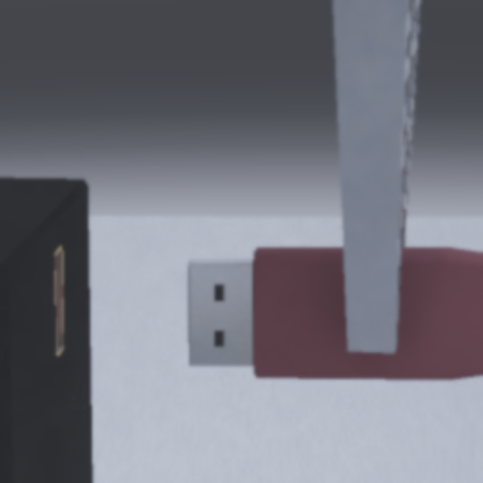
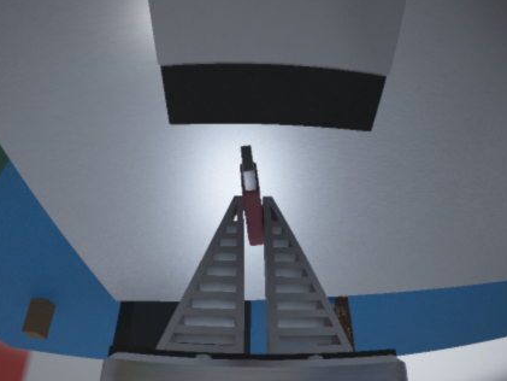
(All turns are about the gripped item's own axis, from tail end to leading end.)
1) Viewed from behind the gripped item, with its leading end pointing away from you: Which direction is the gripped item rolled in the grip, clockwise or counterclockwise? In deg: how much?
2.6° clockwise
